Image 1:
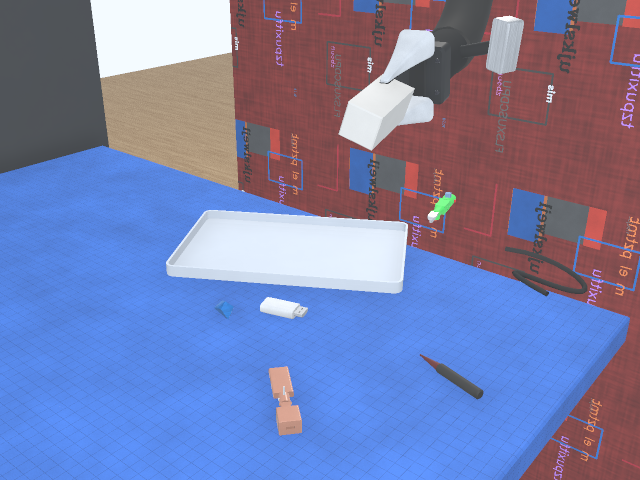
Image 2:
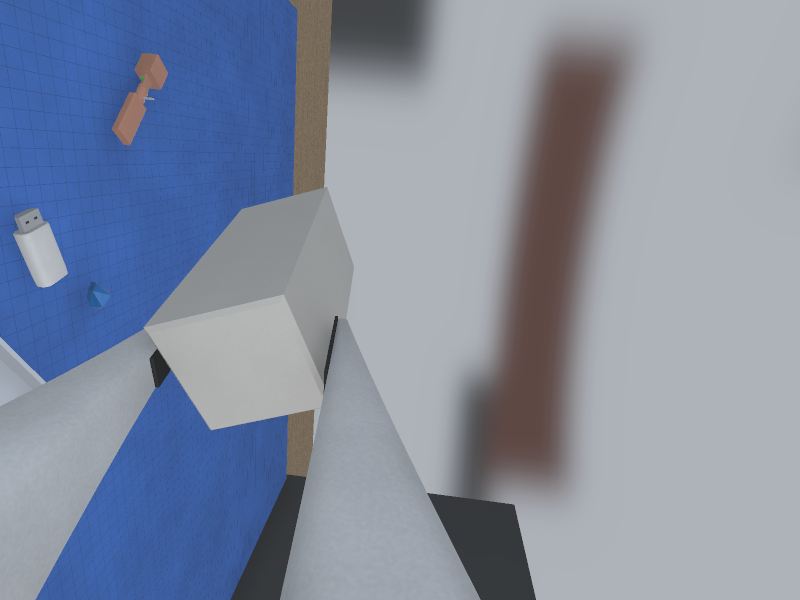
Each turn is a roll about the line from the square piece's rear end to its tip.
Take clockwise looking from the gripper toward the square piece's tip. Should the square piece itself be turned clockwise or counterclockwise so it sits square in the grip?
Clockwise
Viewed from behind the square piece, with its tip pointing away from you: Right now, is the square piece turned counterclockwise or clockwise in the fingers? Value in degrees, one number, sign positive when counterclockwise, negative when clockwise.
20
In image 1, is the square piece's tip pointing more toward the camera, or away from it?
Toward
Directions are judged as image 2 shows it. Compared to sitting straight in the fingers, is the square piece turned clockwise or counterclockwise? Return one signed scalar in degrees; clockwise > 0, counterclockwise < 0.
-20
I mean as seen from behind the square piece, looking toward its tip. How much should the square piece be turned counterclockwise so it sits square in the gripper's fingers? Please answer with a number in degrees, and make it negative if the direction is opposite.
-20
